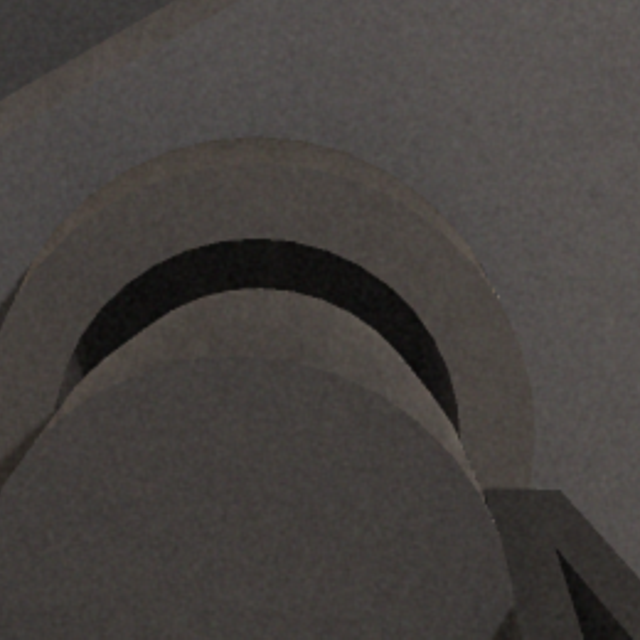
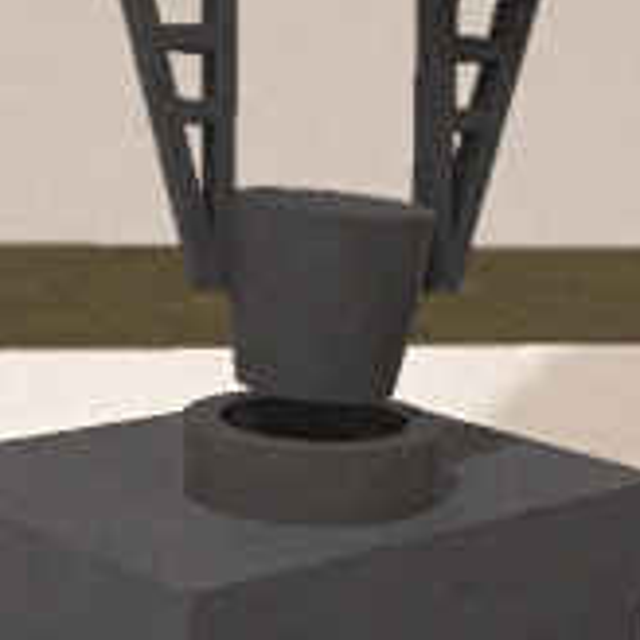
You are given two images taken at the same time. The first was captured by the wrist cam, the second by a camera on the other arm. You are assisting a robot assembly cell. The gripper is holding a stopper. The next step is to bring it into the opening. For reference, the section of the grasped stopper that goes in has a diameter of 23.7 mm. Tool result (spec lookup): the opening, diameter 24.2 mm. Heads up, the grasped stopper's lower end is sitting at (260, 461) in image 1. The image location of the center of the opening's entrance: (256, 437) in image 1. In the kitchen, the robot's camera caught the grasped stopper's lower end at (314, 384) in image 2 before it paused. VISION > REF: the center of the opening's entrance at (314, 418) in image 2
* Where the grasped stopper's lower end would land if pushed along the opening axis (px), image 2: (312, 418)
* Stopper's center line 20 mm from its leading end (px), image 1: (243, 598)
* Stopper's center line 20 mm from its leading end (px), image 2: (331, 225)
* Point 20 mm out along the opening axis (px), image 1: (259, 563)

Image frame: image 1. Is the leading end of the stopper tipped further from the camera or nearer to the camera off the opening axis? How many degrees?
0 degrees
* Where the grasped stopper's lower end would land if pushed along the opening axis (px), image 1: (259, 437)

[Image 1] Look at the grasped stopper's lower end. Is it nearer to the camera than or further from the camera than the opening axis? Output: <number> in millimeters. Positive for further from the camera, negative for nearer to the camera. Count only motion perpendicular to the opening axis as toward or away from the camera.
0.0
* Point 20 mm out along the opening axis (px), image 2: (322, 260)

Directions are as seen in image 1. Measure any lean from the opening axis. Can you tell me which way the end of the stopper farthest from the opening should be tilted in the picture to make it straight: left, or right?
Right

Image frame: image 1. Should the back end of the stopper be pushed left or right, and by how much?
Right, 3°
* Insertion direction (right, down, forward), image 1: [0.00, -0.12, 0.99]

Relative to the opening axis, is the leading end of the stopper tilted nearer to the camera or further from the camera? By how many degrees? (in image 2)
Nearer, 1 degree

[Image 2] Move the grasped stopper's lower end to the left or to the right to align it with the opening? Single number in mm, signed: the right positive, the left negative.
0.2
